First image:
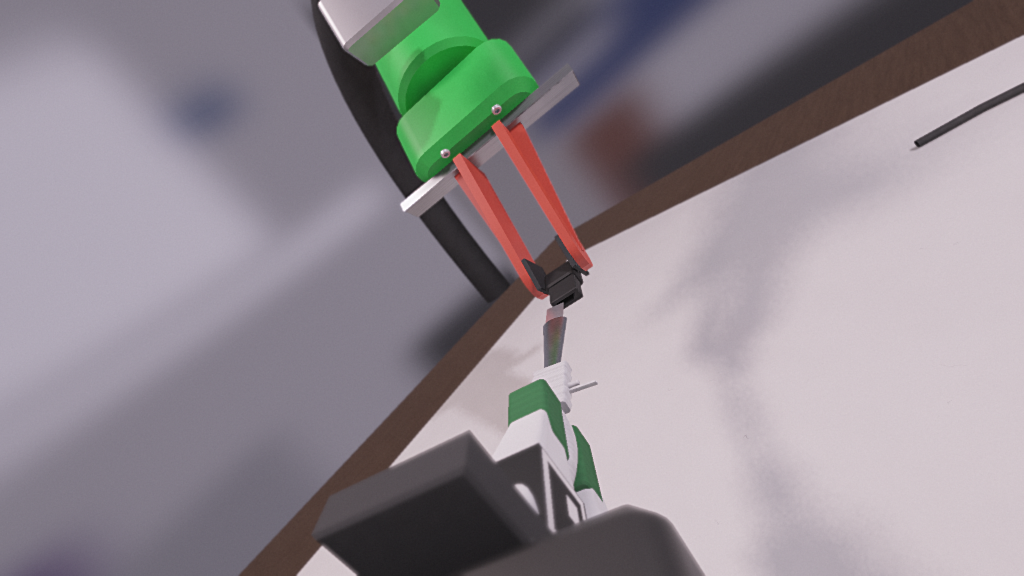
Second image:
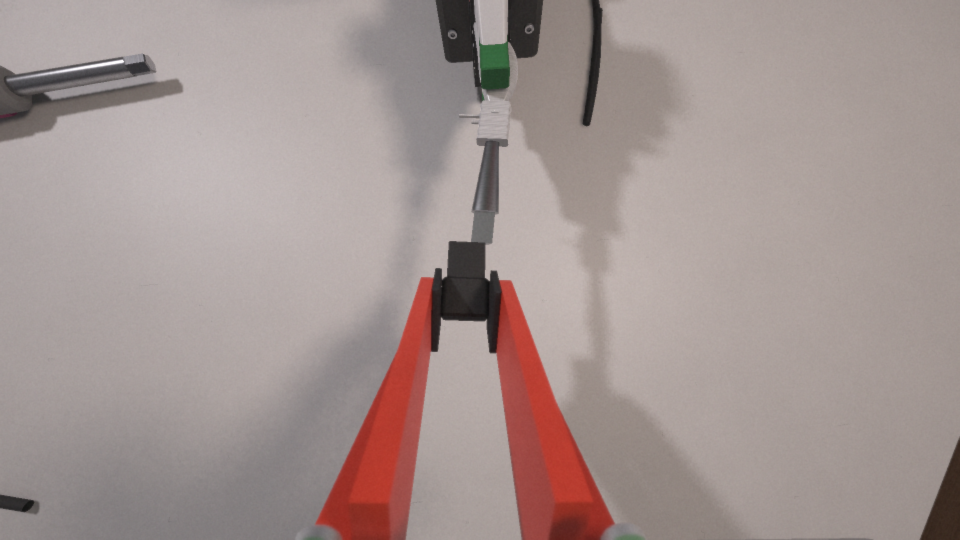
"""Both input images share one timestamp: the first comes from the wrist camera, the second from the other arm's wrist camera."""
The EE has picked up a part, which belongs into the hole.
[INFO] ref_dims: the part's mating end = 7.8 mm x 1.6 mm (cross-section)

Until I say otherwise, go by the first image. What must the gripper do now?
Tilt the part's rear end 4.8 degrees to the right, pivoting on its leading end. Twist it 8.1 degrees anticlockwise, as seen from its rear end. Move the part 4.8 mm to the right and 2.3 mm nearer to the camera. Then push it straight in.
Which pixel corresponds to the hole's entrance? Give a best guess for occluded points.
(566, 300)
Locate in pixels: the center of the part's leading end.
(556, 307)
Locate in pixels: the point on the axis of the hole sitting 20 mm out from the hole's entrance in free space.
(570, 325)
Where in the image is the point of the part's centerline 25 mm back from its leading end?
(554, 340)
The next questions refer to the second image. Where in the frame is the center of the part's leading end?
(481, 243)
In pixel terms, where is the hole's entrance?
(467, 244)
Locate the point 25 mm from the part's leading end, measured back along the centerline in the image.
(488, 183)
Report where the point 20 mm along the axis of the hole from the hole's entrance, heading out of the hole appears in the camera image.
(468, 196)
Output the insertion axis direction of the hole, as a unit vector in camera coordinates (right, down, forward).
[-0.02, 0.94, -0.33]
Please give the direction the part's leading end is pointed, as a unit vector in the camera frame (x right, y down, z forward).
[-0.10, 0.95, -0.30]
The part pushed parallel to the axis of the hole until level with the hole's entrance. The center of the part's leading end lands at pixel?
(481, 245)
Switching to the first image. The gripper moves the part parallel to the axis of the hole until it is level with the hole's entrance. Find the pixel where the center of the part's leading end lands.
(555, 306)
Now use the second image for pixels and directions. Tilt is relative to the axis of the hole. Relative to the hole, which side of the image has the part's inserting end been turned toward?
Left
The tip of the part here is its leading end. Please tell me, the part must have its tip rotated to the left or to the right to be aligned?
To the right.
